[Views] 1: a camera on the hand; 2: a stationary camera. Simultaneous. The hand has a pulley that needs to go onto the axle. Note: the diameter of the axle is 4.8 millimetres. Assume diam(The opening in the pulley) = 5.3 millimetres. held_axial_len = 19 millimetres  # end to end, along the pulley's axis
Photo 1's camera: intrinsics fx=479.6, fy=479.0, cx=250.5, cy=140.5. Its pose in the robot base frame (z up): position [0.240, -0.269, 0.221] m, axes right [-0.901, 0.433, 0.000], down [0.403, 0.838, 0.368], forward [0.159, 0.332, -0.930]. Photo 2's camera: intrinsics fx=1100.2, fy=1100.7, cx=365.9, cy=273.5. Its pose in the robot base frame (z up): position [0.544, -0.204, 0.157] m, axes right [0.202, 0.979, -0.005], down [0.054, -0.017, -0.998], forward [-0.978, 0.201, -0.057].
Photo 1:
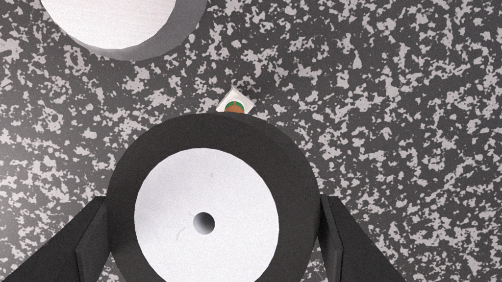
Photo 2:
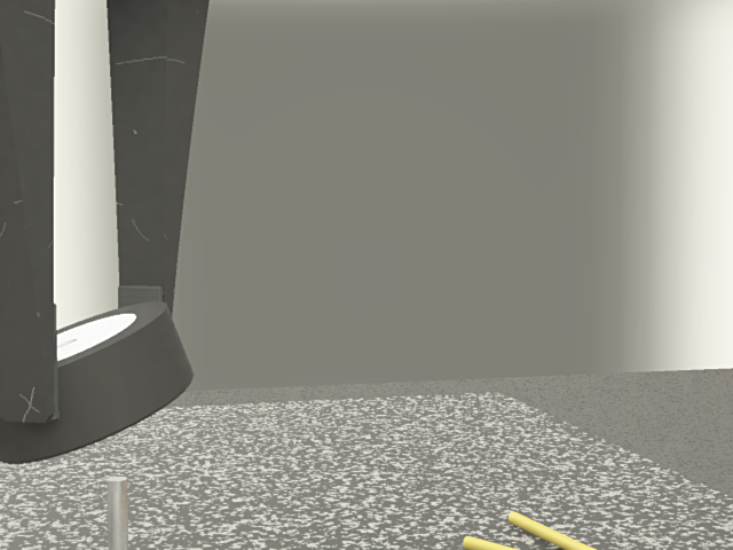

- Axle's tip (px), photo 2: [117, 478]

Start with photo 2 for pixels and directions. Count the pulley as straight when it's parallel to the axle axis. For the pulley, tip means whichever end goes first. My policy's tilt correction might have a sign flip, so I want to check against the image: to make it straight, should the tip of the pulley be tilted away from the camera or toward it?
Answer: The tip should be tilted toward the camera.

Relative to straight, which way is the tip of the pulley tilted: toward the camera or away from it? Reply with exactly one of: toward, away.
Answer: away
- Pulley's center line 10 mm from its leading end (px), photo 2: [80, 377]
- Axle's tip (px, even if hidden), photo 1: [225, 197]
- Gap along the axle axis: 15.1 mm
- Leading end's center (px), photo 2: [96, 414]
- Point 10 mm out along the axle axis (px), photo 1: [223, 214]
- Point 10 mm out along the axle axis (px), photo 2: [116, 437]
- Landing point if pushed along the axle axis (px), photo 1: [229, 180]

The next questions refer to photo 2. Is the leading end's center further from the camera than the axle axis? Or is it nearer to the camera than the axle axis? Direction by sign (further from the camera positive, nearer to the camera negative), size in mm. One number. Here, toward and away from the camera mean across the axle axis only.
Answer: 3.7
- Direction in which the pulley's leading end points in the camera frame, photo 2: [0.33, 0.92, 0.20]
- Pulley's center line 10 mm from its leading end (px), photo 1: [215, 214]
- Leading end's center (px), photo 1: [226, 205]
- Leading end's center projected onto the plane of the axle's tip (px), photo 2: [97, 476]

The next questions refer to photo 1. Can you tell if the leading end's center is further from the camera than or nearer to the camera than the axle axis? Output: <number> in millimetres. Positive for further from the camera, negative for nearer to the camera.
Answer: -5.8

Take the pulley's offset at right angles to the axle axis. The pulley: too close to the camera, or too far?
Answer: Too close
